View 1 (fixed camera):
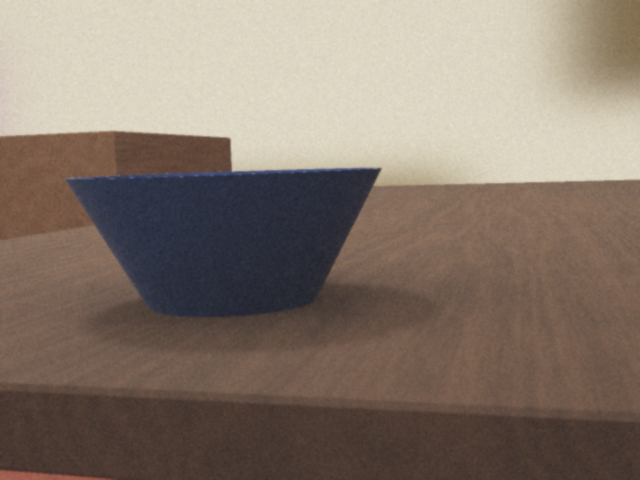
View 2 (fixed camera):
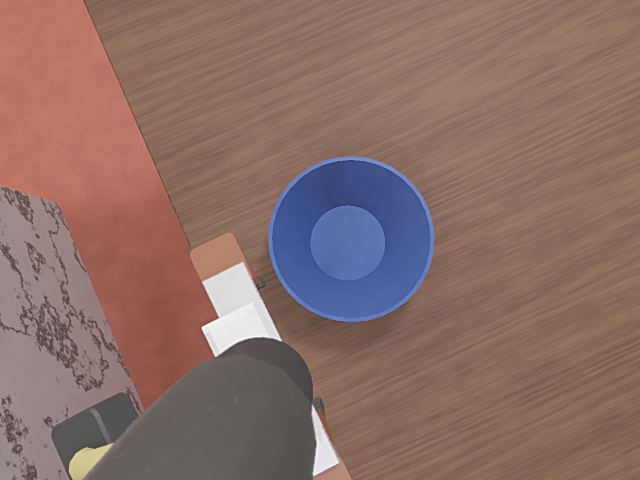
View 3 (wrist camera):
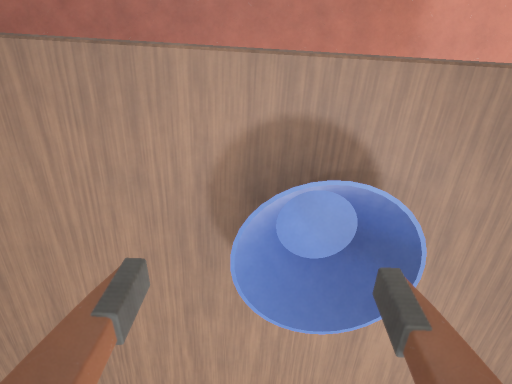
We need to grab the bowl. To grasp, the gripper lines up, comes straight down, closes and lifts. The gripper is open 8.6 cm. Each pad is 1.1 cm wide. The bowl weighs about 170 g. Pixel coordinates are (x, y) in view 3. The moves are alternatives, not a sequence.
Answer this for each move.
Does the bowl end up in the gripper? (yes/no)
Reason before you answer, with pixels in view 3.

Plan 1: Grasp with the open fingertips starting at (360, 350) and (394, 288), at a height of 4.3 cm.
Way in: a finger hits the bowl at (396, 303).
Answer: no

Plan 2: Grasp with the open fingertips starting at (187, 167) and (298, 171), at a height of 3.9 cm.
Way in: a finger hits the bowl at (301, 190).
Answer: no
